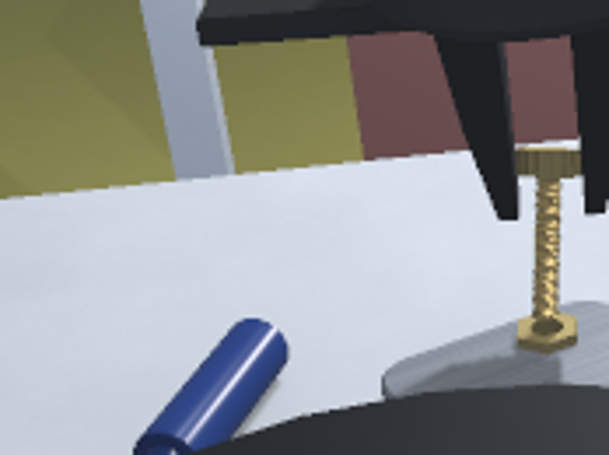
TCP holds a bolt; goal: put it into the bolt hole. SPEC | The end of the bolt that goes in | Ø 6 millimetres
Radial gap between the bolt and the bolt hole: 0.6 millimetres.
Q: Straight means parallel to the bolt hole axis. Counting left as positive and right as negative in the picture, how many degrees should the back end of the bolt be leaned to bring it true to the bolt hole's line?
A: 7°
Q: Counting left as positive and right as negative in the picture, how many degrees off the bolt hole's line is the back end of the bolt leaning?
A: -7°
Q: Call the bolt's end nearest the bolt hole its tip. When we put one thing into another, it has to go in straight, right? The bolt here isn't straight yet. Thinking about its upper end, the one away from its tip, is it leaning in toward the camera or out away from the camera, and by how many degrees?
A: Out away from the camera, 20 degrees.
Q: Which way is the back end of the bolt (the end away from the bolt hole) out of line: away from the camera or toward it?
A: Away from the camera
